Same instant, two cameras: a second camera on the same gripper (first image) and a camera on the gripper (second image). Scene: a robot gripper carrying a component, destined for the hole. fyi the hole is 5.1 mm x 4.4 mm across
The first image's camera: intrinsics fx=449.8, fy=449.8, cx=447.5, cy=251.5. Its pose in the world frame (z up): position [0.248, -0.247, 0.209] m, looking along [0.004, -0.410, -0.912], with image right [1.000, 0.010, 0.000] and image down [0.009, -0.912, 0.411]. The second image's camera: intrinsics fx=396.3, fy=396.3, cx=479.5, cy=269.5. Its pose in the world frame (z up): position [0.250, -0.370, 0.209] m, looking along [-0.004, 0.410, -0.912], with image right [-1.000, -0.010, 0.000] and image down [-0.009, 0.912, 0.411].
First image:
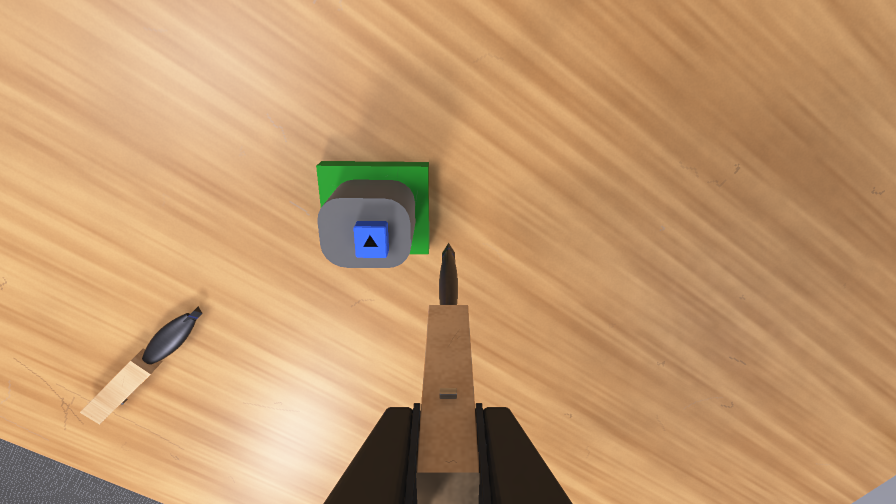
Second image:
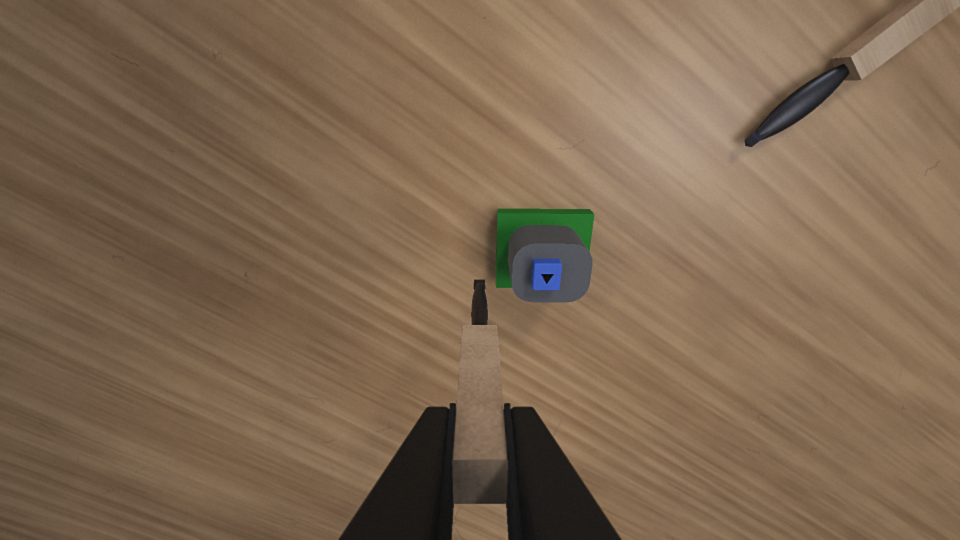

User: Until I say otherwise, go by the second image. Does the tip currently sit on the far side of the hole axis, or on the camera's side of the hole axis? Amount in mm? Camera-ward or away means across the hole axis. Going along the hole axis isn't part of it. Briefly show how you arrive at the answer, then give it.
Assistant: The second image: tip at [479, 282], hole at [547, 277]
The first image: tip at [448, 248], hole at [370, 242]
Let g be the gap along the axis, d the offset away from the second image's camera, and s the offset to the right in the second image
s ≈ -25.4 mm
In the second image it looks -6.5 mm out along the axis: 0.45 g + 0.88 d + 0.16 s = -6.5
In the first image it looks -7.3 mm out along the axis: 0.42 g - 0.74 d + 0.52 s = -7.3
Solving: g = 4.8 mm, d = -5.2 mm
Final answer: 5.2 mm to the camera's side

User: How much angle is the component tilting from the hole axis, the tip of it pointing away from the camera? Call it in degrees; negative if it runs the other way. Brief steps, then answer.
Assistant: If it were straight, the component would be seen about 26° from end-on
It's seen about 24° from end-on
Its back end leans 26 - 24 = 2° towards the camera, so its tip points away from the camera
Final answer: 2

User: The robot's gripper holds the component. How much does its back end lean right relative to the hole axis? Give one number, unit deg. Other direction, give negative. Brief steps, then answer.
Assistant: Tip at [479, 282]
50 mm back along its center line: [479, 361]
If it were straight, that would be at [479, 367]
The difference has a component of 2.0 px right
At about 3.88 px/mm, that's 2.0 / 3.88 = 0.5 mm
Its back end leans asin(0.5 / 50) = 1° that way, so its tip points left
Final answer: 1
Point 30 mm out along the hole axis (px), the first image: [352, 286]
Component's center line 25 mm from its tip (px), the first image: [448, 289]
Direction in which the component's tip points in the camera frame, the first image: [0.00, -0.45, 0.89]
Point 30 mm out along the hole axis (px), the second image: [561, 318]
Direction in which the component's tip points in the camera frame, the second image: [0.00, -0.37, 0.93]
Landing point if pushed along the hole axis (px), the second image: [479, 277]
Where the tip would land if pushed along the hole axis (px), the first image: [448, 243]
